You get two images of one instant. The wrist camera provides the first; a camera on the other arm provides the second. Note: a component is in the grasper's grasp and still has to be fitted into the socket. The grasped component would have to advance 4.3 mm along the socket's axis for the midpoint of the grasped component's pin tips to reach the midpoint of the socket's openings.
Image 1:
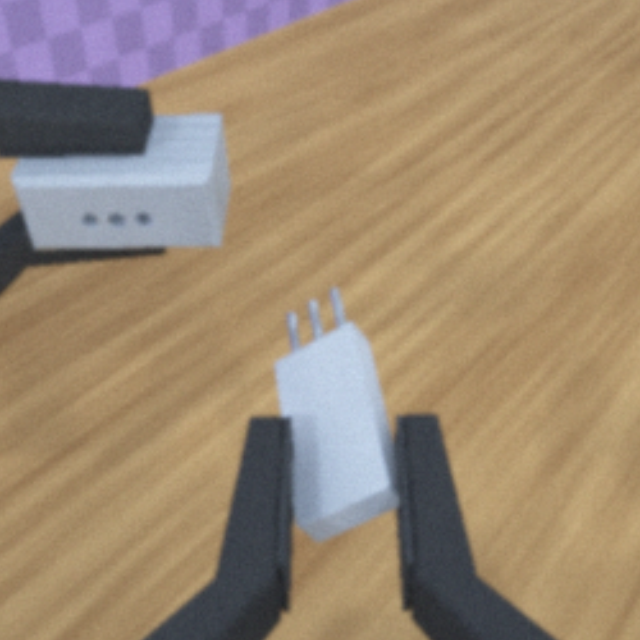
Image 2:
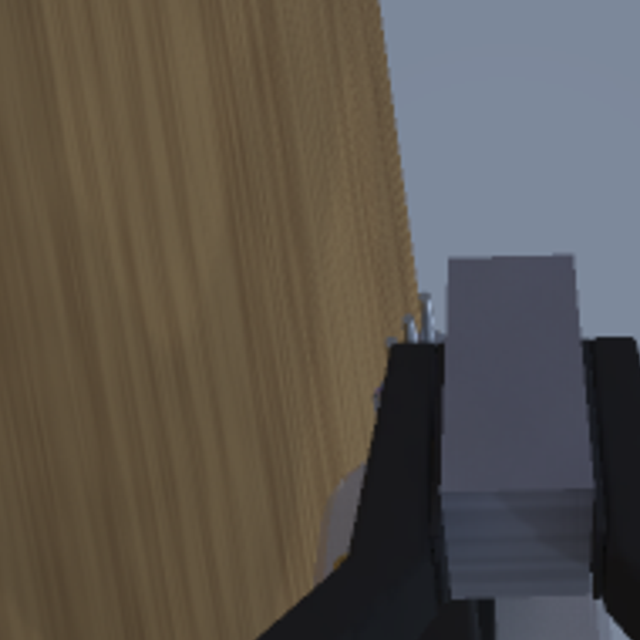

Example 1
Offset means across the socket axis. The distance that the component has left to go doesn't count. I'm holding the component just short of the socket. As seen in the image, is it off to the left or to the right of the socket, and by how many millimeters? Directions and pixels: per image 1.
To the right, 27.0 mm
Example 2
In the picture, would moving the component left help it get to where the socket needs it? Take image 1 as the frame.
Yes
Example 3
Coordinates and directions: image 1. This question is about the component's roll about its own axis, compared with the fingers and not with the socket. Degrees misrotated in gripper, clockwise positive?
-29°
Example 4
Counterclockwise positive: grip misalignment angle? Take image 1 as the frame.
+29°
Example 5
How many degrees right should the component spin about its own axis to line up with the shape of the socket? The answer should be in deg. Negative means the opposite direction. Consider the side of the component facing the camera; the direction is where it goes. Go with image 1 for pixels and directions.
30
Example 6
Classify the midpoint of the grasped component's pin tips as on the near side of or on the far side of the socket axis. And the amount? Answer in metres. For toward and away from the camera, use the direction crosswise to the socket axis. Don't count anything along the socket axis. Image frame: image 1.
far side, 0.0047 m
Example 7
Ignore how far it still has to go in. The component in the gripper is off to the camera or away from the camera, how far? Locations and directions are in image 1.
Away from the camera, 4.7 mm.
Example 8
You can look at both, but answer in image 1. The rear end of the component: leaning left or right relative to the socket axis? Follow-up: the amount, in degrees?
right, 8°
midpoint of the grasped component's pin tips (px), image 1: [312, 304]
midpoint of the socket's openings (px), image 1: [117, 221]
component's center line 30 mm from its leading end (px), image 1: [345, 479]
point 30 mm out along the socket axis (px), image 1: [67, 386]
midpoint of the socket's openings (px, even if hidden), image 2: [510, 481]
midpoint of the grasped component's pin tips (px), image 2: [408, 319]
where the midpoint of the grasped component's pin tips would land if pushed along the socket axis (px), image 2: [404, 291]
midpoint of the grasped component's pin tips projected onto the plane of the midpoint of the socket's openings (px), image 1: [313, 284]
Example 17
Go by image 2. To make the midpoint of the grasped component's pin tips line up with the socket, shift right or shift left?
right
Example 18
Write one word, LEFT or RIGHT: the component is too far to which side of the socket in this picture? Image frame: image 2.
LEFT
